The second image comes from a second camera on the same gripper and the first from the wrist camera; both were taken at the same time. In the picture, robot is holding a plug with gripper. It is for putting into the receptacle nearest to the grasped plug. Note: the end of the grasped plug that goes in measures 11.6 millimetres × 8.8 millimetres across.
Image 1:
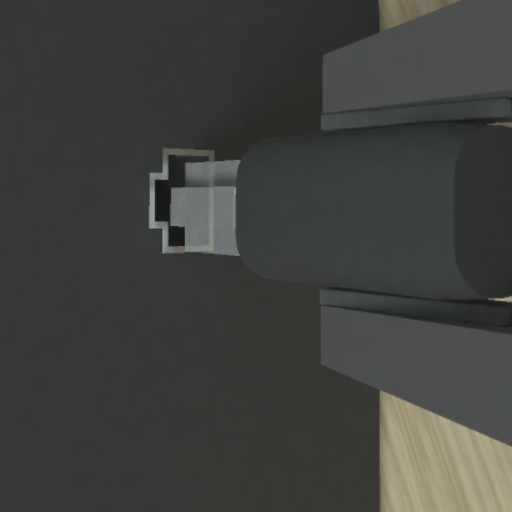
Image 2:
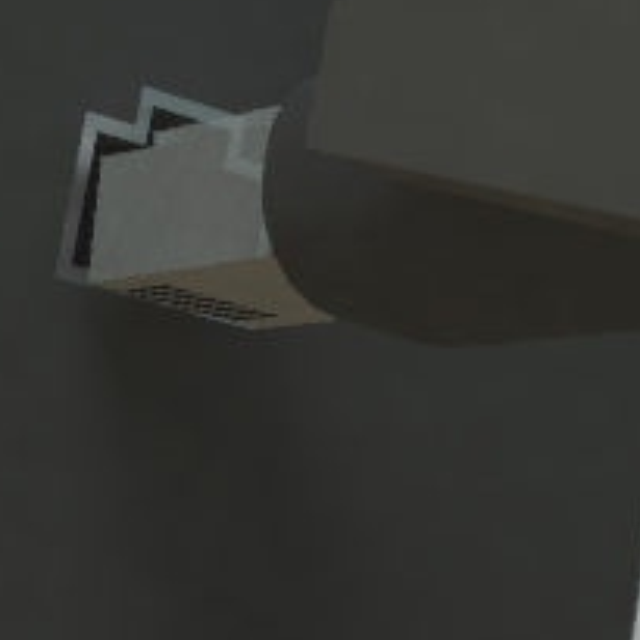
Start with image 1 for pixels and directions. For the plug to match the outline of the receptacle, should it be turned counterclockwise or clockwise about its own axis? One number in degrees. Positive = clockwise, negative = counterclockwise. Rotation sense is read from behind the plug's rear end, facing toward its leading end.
-1

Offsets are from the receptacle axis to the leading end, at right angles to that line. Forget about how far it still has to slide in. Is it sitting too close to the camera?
No

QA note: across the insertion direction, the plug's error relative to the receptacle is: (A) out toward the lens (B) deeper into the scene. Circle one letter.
B

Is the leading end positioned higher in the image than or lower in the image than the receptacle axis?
lower

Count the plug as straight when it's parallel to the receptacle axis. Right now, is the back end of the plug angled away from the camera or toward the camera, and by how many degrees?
Toward the camera, 8 degrees

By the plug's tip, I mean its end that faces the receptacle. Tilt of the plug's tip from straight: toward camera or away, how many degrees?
Away, 8°

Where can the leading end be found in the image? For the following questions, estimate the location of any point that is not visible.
[205, 207]

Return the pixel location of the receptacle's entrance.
[188, 200]

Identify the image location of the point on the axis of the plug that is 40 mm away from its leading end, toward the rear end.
[432, 210]

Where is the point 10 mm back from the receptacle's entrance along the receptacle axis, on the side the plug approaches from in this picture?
[239, 201]

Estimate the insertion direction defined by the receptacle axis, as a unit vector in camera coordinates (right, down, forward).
[-0.54, 0.01, 0.84]

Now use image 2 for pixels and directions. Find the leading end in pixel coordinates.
[177, 245]

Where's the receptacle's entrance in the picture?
[172, 223]

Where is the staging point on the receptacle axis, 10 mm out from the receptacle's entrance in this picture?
[299, 228]

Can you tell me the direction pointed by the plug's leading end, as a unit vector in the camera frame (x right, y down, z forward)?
[-0.56, 0.15, 0.81]

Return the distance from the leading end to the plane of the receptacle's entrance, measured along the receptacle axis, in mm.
1.9 mm

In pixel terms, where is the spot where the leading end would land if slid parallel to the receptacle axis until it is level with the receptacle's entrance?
[155, 243]

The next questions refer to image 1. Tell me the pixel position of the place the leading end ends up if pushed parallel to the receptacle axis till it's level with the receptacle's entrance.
[196, 207]

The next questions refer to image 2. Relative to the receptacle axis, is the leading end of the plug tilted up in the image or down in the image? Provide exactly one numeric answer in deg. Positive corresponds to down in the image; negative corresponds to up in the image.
8
